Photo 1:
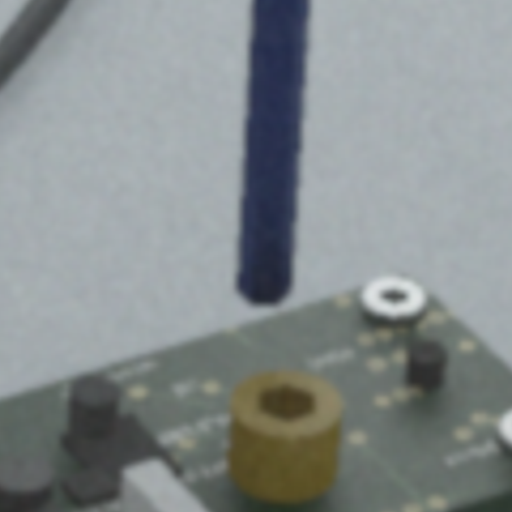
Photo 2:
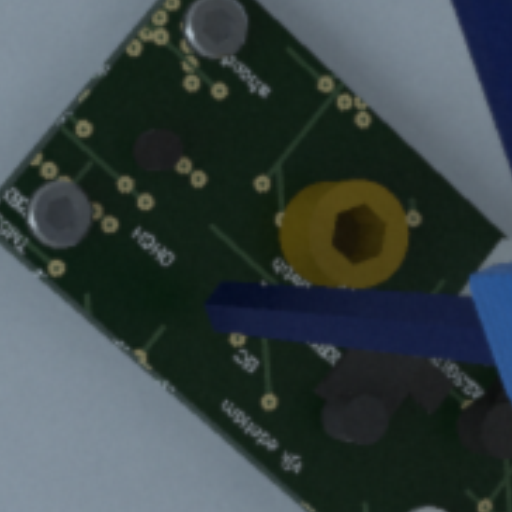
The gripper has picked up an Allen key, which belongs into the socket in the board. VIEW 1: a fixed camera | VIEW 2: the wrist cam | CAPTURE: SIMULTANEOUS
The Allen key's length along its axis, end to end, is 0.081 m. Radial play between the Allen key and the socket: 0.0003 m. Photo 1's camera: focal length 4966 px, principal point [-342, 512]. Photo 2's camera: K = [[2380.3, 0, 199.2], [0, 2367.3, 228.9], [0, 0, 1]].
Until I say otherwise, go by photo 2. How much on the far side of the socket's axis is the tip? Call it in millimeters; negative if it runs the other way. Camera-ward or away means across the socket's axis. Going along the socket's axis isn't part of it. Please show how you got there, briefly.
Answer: Photo 2: tip at [230, 308], socket at [359, 234]
Photo 1: tip at [263, 294], socket at [286, 403]
Let g be the gap along the axis, d the offset away from photo 2's camera, and s the offset downward in photo 2
s ≈ 8.1 mm
In photo 2 it looks -12.8 mm out along the axis: 0.39 g + 0.92 d - 0.04 s = -12.8
In photo 1 it looks 10.8 mm out along the axis: 0.81 g - 0.56 d + 0.19 s = 10.8
Solving: g = 1.6 mm, d = -14.2 mm
=> -14.2
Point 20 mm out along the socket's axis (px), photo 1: [296, 235]
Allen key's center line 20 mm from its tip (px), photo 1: [273, 127]
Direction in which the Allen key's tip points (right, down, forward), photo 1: [0.03, 0.79, 0.61]
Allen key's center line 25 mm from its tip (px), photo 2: [325, 316]
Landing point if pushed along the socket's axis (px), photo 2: [224, 307]
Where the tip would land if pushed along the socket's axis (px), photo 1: [262, 307]
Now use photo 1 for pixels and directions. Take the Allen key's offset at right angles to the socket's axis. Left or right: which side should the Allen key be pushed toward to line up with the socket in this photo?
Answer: right
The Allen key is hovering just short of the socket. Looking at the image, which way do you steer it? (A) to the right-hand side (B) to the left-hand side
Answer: A
